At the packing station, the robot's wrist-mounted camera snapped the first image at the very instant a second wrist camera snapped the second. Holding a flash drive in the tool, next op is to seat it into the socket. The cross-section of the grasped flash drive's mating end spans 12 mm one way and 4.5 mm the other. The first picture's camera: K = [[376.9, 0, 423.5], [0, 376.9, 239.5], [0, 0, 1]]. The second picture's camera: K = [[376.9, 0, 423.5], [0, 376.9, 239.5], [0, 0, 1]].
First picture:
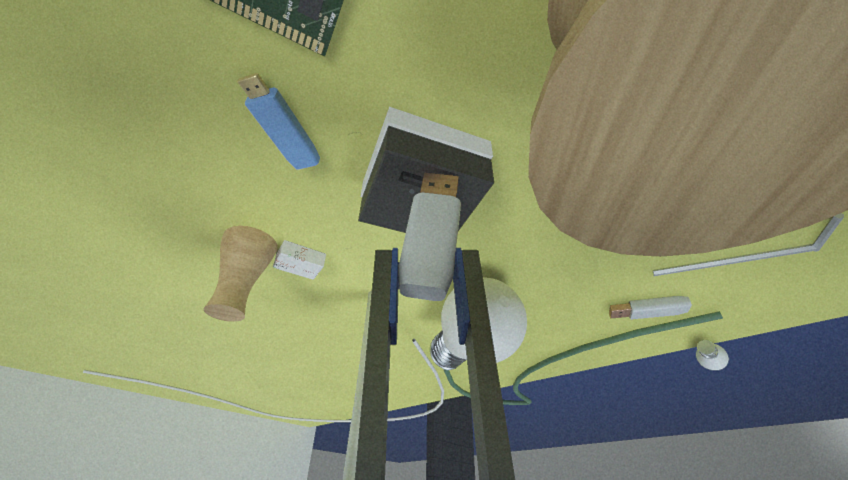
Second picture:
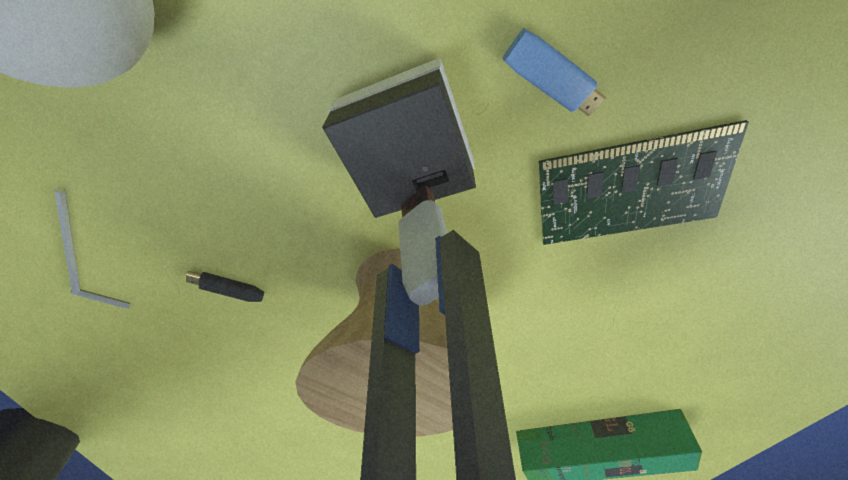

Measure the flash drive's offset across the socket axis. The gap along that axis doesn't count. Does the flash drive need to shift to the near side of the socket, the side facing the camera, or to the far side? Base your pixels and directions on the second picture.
near

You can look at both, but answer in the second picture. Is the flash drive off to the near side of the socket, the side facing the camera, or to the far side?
far

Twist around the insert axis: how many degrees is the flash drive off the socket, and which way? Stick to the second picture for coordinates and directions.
20°, counterclockwise

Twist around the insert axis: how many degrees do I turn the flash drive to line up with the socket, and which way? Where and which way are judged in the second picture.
20°, clockwise

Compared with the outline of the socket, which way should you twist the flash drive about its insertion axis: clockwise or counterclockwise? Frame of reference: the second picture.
Twist it clockwise.

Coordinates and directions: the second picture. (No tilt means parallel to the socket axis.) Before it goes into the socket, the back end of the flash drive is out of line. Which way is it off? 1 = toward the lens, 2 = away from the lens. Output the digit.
1

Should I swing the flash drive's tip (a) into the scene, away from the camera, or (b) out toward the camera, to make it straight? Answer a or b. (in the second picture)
b

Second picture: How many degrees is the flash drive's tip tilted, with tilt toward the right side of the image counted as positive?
-7°

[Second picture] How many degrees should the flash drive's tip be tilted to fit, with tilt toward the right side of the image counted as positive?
7°

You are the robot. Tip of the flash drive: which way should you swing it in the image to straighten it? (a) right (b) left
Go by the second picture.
a

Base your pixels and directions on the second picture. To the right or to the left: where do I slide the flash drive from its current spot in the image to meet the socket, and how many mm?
To the right, 4.8 mm

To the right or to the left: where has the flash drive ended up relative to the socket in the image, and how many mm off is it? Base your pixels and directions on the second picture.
To the left, 4.8 mm
